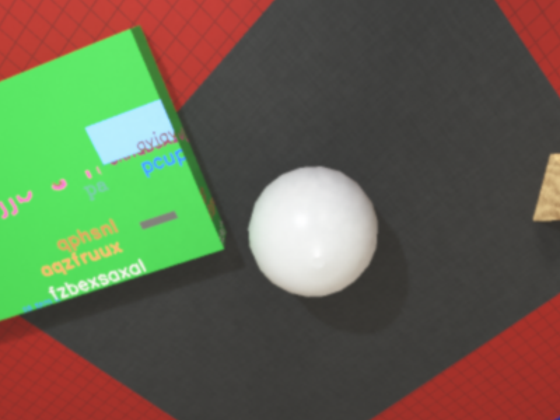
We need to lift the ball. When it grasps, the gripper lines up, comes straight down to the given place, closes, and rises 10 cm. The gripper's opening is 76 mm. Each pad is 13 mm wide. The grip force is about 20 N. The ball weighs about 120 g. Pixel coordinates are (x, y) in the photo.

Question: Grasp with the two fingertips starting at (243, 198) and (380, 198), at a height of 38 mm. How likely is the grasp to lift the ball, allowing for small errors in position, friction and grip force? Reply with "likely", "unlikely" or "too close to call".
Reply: too close to call
